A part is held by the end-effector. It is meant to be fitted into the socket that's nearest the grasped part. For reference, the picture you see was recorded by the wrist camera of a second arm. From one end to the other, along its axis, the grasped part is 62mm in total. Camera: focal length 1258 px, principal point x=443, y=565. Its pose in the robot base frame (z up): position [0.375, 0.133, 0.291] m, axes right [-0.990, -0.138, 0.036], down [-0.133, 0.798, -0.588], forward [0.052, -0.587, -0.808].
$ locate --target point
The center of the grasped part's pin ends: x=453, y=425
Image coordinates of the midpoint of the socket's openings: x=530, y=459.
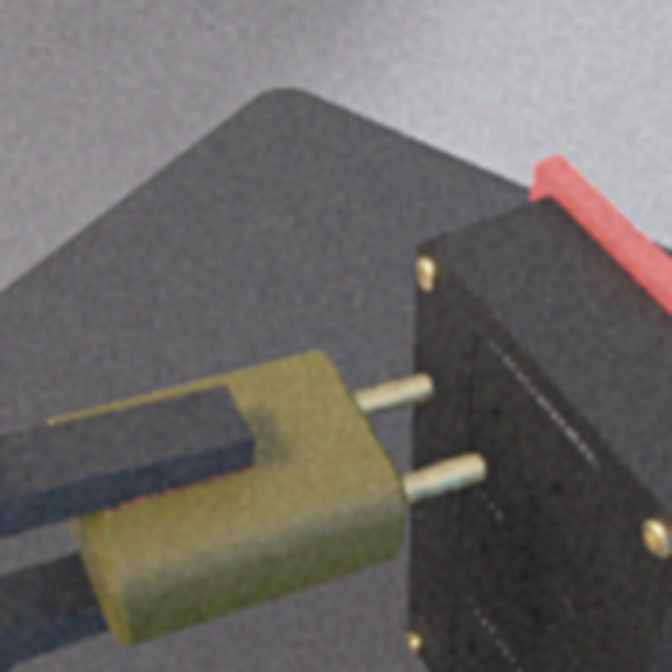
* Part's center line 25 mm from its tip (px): x=313, y=466
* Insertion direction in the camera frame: [0.85, -0.40, 0.33]
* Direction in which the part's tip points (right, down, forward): [0.89, -0.30, 0.35]
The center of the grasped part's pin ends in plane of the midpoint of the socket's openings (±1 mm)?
No
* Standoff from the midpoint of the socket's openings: 0.0116 m
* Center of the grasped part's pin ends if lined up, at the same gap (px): x=472, y=484
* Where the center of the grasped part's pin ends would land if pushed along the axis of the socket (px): x=512, y=399
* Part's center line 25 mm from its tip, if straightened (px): x=319, y=482
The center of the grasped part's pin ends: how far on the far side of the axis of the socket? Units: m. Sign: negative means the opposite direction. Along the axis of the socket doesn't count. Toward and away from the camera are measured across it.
-0.0029
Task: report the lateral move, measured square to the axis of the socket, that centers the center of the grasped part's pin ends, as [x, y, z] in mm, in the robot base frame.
[-4.2, 5.2, -8.4]
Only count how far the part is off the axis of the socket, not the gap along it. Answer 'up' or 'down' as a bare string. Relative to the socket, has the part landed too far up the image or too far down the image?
up
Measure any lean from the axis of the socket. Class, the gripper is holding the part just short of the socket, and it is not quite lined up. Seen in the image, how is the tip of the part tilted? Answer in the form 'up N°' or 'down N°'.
down 6°
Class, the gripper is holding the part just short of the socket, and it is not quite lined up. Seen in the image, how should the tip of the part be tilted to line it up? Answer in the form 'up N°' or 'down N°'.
up 6°
